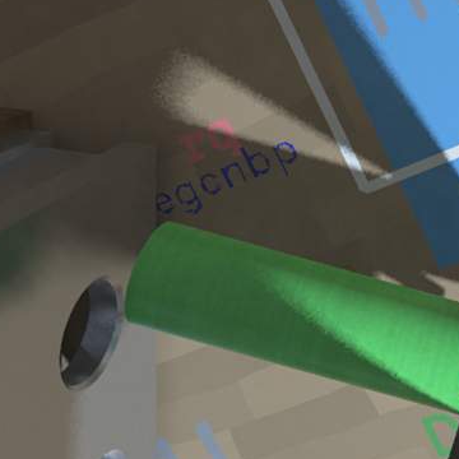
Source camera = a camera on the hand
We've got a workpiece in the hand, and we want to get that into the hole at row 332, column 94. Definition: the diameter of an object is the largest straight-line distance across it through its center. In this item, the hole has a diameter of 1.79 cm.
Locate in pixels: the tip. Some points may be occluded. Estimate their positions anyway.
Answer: (153, 271)

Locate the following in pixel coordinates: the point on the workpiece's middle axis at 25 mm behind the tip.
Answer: (299, 312)

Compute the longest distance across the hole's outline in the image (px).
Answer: 110 px

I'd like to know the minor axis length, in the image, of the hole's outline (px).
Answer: 49 px

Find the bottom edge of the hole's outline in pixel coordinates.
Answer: (79, 386)

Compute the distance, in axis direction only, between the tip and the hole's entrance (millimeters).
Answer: 12 mm

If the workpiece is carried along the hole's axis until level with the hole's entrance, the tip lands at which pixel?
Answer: (80, 262)

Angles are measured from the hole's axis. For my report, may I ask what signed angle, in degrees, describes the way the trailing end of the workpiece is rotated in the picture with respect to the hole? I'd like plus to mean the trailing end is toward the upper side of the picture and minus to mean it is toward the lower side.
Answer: -7.6°

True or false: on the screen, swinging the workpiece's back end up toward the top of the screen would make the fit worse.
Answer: False

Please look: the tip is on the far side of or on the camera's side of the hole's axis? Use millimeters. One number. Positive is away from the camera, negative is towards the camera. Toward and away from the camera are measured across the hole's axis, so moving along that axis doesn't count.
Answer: -11

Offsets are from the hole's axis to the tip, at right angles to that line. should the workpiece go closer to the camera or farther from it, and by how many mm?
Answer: farther from the camera, 11 mm

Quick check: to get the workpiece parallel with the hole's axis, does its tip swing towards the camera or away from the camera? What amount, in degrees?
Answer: Away, 4.3°

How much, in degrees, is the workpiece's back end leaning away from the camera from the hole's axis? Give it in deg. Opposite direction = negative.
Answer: 4.3
